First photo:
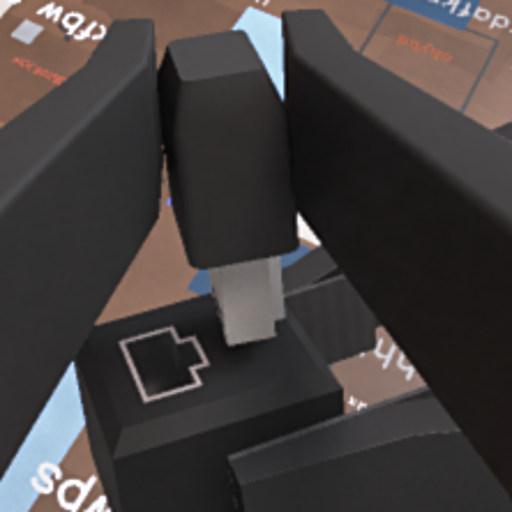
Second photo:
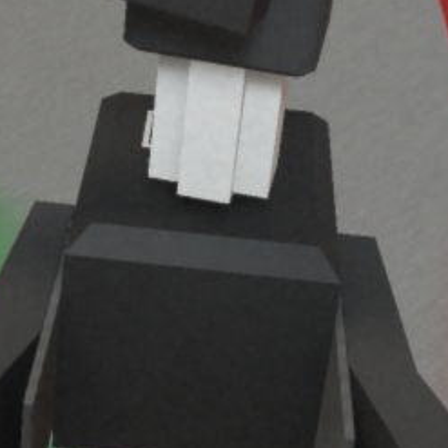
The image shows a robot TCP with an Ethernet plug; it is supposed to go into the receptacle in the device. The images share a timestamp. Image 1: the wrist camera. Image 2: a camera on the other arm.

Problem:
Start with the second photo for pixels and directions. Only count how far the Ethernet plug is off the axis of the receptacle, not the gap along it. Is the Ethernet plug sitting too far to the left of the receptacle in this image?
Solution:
No

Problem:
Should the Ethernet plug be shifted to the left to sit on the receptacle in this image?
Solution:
Yes

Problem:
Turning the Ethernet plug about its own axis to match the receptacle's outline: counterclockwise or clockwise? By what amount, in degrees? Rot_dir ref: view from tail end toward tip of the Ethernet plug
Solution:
counterclockwise, 8 degrees

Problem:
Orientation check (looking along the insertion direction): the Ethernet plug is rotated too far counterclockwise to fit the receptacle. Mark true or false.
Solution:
False

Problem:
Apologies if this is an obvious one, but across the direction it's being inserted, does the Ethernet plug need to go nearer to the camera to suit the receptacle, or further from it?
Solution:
further
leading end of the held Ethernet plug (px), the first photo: (242,315)
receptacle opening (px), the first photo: (159,362)
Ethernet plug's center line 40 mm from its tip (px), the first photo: (215,61)
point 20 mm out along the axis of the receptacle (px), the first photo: (141,243)
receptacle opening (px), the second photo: (206,134)
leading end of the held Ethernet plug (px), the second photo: (213,172)
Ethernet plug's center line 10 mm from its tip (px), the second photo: (223,81)
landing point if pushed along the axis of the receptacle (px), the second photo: (210,199)
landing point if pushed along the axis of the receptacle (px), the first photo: (244,332)

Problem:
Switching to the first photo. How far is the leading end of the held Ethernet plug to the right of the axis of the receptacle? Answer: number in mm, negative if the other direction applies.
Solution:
12.4

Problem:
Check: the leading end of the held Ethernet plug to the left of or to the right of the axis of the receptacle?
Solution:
right
